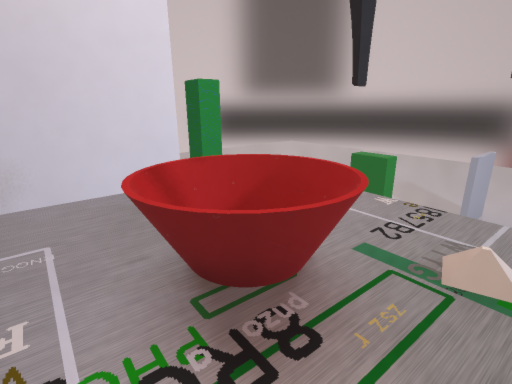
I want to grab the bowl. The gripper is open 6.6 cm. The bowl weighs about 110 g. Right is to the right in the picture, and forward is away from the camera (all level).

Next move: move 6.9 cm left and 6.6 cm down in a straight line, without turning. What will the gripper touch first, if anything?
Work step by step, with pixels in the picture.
Path of the gripper's tip: [425, 82] to [284, 208]
Height above the table: 9.5 cm to 2.9 cm
After 7.6 cm, a finger hits the bowl at [365, 185].
Answer: The bowl
